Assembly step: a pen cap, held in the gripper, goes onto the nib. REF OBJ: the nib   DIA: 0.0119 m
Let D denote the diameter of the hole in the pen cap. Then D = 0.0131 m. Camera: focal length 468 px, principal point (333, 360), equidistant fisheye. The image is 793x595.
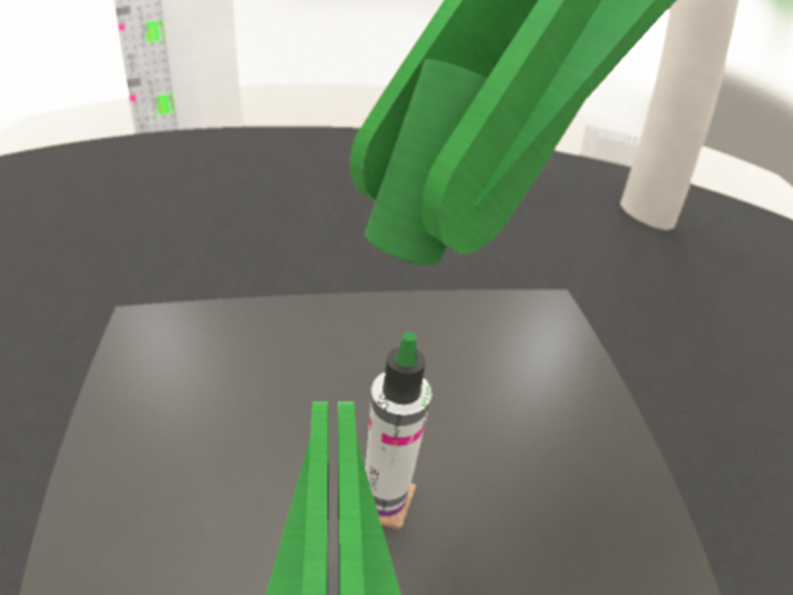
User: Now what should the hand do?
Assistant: Swing the pen cap's upper end 15° left and 15° toward the camera, pivoting on its bottom. Shift the pen cap 3.7 mm right and 15.3 mm away from the camera. Then slide it straight on.
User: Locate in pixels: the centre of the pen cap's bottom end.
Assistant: (402, 247)
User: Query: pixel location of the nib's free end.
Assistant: (409, 336)
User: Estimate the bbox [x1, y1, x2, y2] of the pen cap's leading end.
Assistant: [364, 230, 440, 266]
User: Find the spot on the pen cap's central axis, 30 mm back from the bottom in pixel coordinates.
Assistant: (458, 98)
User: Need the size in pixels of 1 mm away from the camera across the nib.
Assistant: 2.5
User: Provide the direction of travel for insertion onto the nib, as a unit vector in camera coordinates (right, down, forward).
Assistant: [0.01, 0.71, 0.71]
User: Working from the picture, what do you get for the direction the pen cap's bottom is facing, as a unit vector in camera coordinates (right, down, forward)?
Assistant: [-0.29, 0.80, 0.53]
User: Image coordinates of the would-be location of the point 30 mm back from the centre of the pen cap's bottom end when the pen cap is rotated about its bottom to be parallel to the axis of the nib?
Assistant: (414, 91)
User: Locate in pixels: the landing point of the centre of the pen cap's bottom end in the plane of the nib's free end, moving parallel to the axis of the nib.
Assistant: (389, 376)
